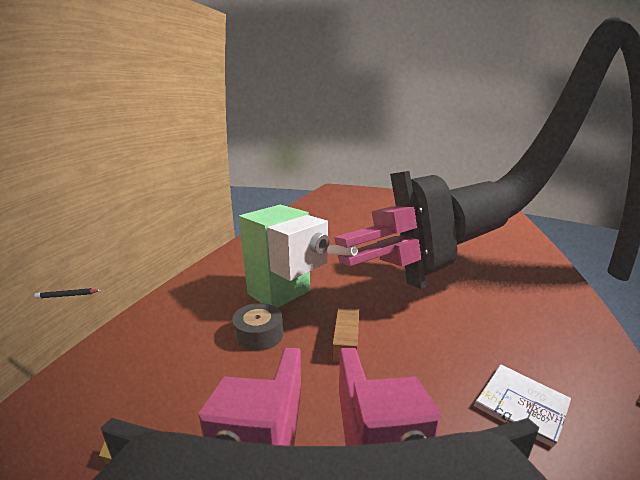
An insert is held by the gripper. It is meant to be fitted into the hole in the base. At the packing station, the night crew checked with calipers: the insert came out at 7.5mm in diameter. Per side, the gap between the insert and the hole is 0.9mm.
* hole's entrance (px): [322, 244]
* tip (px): [330, 249]
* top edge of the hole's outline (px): [324, 239]
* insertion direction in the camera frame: [-0.73, -0.25, 0.64]
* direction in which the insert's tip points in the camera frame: [-0.69, 0.01, 0.72]
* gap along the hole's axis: 10.7 mm
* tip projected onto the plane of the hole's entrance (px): [320, 246]
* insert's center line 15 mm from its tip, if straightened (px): [345, 255]
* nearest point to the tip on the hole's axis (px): [332, 248]

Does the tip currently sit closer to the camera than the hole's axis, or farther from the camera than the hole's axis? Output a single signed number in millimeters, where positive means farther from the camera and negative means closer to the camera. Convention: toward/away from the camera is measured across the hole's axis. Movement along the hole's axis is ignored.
-1.9

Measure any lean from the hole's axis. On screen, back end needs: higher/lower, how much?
Lower, 13°

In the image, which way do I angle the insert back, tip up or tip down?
Tip up
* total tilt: 16°
